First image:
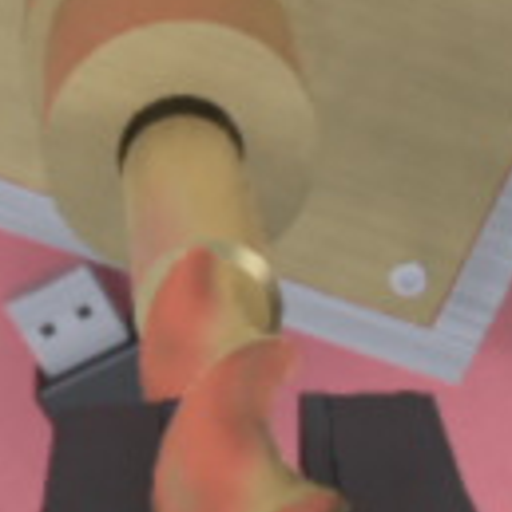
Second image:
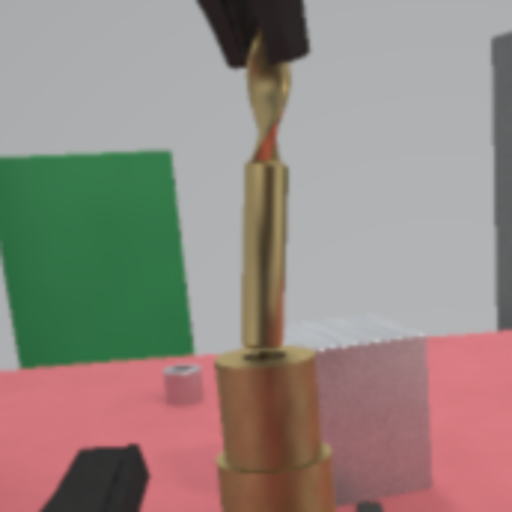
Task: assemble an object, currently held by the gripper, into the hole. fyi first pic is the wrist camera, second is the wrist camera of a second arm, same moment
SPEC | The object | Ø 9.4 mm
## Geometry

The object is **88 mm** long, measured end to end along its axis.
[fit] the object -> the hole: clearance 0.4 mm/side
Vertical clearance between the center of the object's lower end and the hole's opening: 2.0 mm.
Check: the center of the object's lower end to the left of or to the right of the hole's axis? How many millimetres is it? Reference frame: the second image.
Left, 0.5 mm
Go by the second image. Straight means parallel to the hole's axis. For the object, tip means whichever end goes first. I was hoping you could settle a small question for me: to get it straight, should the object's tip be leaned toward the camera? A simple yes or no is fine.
No
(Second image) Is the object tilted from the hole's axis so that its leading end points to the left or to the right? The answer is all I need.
Left
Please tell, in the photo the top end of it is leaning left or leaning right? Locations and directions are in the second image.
right
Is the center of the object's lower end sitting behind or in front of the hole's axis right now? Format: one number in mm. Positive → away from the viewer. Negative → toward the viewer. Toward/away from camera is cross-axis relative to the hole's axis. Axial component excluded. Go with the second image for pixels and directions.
-0.4
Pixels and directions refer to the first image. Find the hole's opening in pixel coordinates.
(180, 154)
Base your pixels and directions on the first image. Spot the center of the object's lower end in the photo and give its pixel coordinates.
(181, 171)
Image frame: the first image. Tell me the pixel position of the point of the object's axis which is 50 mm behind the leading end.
(219, 365)
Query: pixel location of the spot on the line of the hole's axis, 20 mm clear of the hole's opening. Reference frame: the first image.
(193, 254)
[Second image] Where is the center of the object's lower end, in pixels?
(261, 347)
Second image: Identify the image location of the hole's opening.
(265, 356)
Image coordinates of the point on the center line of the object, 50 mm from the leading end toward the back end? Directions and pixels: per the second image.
(268, 111)
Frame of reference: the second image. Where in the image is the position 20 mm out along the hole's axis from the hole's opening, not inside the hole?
(256, 265)
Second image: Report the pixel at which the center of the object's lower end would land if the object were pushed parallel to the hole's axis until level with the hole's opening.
(262, 356)
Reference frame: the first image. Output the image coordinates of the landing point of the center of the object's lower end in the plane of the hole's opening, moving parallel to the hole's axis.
(180, 162)
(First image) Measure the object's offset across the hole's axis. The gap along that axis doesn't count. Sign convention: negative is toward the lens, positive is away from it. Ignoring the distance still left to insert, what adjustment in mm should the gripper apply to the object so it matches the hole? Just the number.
-0.7
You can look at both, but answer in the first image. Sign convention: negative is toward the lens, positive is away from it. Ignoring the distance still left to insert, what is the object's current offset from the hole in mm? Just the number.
0.7
